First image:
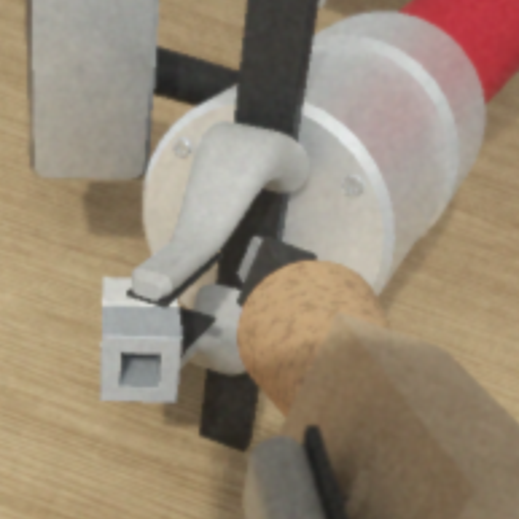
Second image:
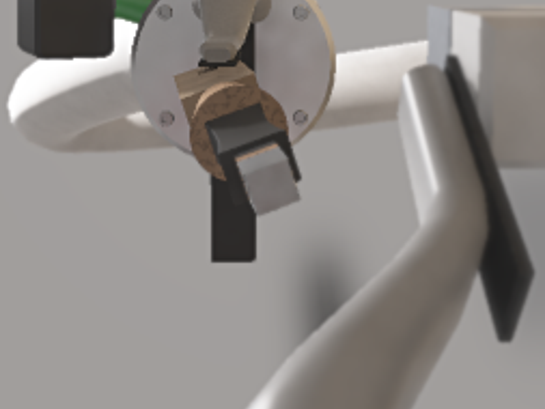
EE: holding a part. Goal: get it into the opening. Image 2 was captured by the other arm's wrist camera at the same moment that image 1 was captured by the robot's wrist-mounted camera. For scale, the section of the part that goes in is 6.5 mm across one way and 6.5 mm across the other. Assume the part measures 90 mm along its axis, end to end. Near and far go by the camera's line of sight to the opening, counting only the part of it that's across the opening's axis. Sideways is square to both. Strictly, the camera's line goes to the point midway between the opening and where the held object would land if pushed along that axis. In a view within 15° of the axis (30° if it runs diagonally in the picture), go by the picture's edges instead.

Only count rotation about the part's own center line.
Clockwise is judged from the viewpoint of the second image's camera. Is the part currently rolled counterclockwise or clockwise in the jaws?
Counterclockwise
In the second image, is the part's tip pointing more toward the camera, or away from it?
Toward
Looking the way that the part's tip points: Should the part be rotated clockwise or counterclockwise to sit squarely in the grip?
Counterclockwise
